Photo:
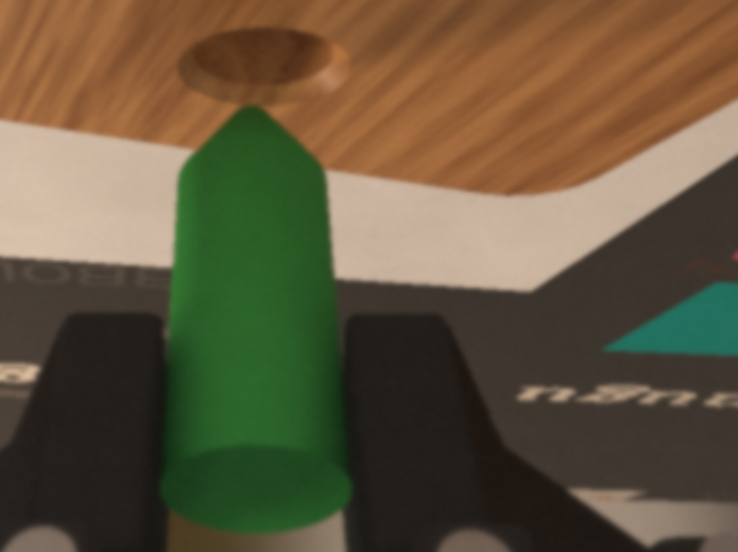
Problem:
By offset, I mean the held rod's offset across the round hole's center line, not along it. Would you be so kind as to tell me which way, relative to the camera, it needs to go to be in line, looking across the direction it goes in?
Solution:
Toward the camera

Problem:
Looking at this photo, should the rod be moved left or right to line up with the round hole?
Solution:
It should be moved right.

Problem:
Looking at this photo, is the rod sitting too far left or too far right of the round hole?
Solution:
It's sitting too far left.

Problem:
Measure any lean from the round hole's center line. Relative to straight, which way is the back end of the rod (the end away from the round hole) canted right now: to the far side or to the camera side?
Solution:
Camera side

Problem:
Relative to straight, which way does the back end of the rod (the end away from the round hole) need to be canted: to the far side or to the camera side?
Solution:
Far side
